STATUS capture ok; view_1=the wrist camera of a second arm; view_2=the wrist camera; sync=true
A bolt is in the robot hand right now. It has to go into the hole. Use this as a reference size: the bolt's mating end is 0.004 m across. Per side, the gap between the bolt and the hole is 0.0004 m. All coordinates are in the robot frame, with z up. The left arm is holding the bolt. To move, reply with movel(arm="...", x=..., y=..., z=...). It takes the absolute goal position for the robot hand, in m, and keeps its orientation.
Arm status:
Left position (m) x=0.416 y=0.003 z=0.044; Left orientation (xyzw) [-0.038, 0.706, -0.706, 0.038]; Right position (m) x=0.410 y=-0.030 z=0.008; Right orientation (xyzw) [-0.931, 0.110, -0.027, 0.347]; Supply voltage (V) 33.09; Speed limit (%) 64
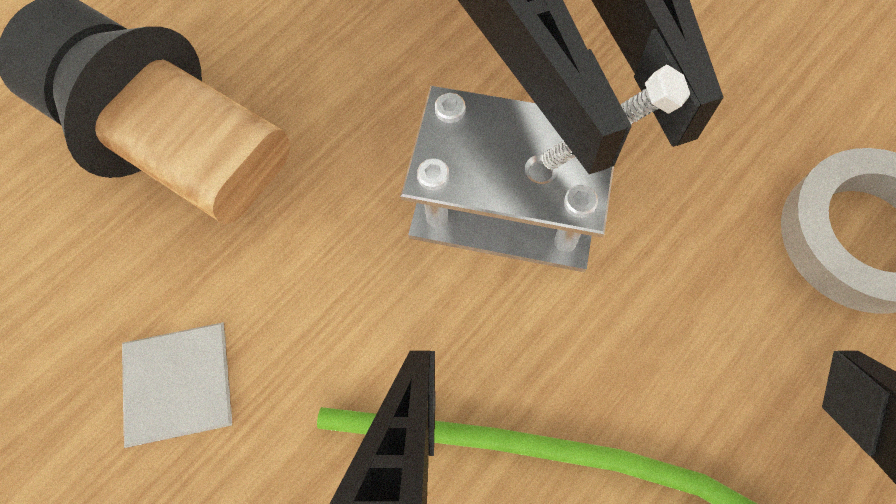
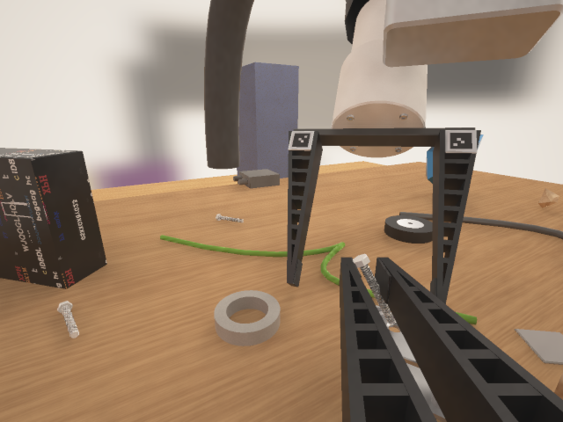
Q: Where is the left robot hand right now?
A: x=0.416 y=0.003 z=0.044
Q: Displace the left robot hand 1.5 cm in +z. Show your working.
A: Now at x=0.416 y=0.003 z=0.044
Move by x=0.000 y=0.000 z=0.015
x: 0.416 + 0.000 = 0.416
y: 0.003 + 0.000 = 0.003
z: 0.044 + 0.015 = 0.059
Answer: movel(arm="left", x=0.416, y=0.003, z=0.059)
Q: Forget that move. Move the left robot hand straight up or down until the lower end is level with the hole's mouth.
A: movel(arm="left", x=0.416, y=0.003, z=0.041)
